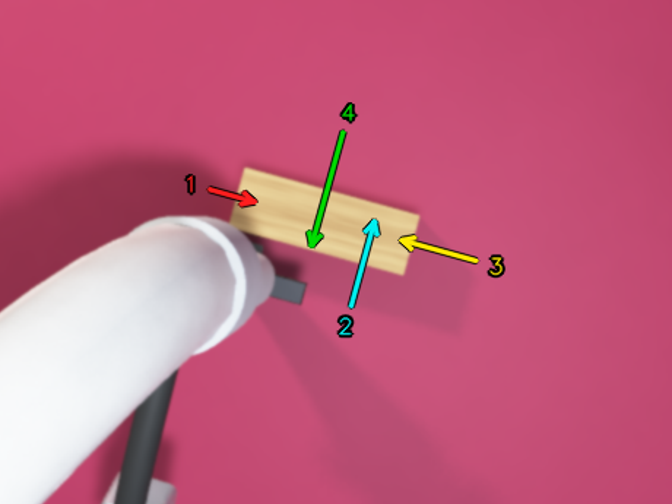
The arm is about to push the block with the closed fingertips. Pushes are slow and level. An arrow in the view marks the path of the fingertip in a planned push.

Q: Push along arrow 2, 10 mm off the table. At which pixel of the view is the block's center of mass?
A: (325, 221)

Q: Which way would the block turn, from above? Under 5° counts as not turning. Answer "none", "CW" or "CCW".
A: CCW
